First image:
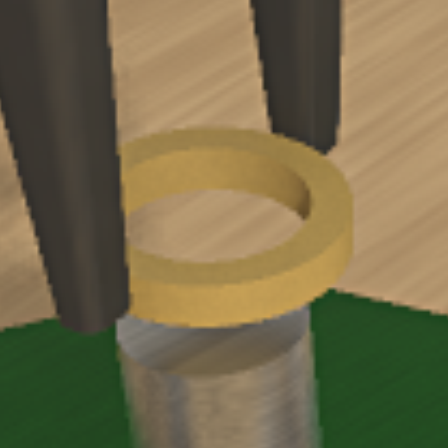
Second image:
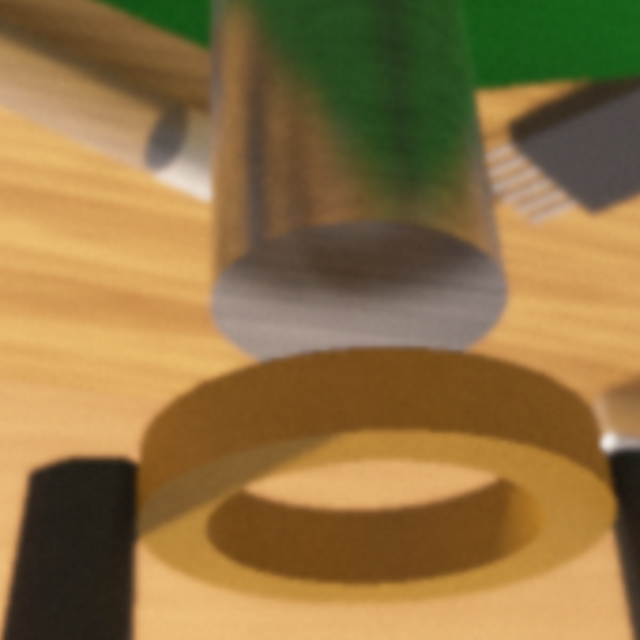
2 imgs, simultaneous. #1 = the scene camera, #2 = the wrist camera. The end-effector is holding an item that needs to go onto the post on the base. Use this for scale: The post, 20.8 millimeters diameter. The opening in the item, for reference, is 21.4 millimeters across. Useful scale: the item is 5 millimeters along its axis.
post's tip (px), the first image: (212, 321)
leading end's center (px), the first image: (210, 245)
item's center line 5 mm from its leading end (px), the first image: (208, 205)
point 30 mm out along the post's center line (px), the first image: (183, 71)
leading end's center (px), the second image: (367, 447)
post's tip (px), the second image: (358, 304)
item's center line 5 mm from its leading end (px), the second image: (373, 525)
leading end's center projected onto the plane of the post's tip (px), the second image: (357, 312)
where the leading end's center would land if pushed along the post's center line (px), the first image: (220, 324)
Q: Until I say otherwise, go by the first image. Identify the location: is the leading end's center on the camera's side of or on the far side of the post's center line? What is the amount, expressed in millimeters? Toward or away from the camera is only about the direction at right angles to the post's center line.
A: 1 mm to the camera's side
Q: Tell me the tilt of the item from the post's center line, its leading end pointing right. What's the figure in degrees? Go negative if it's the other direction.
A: -2.6
